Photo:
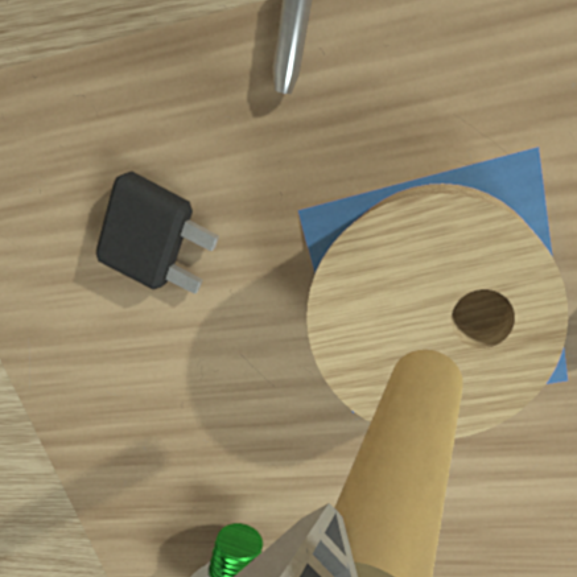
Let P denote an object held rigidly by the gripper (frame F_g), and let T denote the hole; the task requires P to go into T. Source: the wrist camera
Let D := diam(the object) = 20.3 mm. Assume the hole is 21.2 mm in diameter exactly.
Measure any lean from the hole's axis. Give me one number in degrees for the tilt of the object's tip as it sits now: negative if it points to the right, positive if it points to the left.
-5°
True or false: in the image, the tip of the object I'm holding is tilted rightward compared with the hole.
True
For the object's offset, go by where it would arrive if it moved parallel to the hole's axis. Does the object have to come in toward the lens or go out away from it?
in
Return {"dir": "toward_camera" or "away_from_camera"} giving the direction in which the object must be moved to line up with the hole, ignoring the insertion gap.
{"dir": "toward_camera"}
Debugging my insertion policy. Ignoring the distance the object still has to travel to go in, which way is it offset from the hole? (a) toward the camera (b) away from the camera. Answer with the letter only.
b
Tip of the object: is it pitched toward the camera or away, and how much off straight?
Toward, 3°
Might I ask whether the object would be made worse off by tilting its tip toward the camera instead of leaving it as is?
Yes
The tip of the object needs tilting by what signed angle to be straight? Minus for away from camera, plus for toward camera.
-3°
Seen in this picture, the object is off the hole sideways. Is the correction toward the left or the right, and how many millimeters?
Toward the right, 18 mm
